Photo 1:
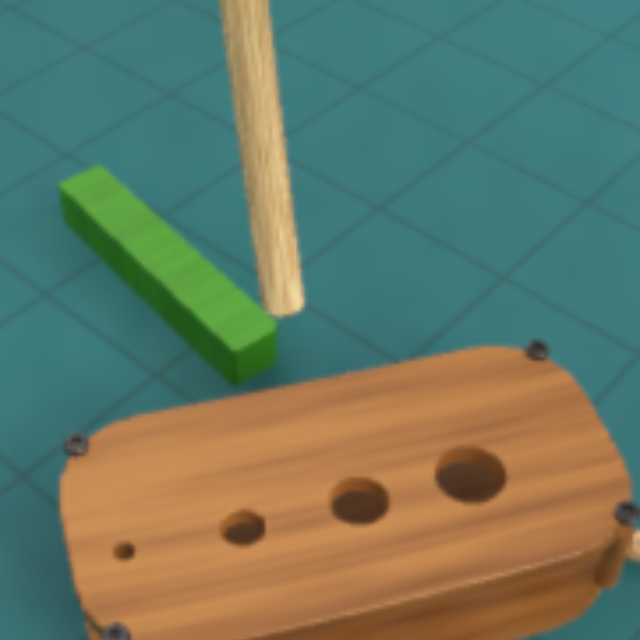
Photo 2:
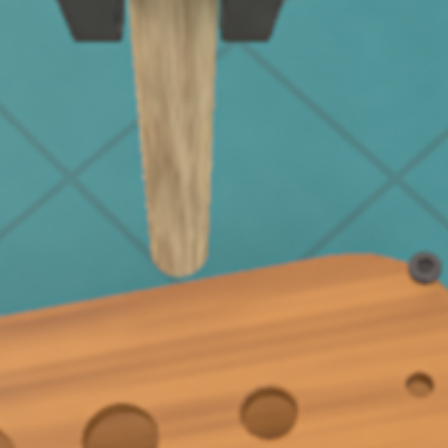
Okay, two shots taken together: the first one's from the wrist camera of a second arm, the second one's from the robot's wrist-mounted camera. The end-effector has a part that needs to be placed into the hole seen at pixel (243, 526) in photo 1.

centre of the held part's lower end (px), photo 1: (283, 307)
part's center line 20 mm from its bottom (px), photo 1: (268, 197)
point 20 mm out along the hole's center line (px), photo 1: (238, 460)
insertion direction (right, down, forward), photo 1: [-0.03, 0.74, 0.67]
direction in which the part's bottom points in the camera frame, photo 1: [0.08, 0.81, 0.58]
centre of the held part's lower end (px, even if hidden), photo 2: (179, 251)
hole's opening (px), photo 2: (269, 412)
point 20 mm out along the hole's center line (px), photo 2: (264, 365)
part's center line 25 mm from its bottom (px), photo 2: (177, 172)
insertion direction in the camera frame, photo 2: [0.09, 0.37, 0.92]
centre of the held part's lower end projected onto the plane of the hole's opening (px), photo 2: (214, 412)
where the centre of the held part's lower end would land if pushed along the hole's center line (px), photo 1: (287, 524)
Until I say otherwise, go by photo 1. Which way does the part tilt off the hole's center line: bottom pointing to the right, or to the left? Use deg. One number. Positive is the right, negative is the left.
5
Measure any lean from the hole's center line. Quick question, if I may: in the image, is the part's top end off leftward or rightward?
It is off 5° leftward.
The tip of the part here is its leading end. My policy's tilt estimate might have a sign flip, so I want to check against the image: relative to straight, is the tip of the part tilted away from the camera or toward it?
The tip is tilted toward the camera.
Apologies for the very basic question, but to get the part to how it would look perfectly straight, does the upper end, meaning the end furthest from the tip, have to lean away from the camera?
No
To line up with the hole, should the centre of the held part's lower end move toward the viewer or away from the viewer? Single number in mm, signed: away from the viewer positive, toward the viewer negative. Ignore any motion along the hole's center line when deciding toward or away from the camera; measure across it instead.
-0.2
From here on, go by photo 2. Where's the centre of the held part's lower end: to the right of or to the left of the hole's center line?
left
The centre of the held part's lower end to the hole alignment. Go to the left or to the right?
right
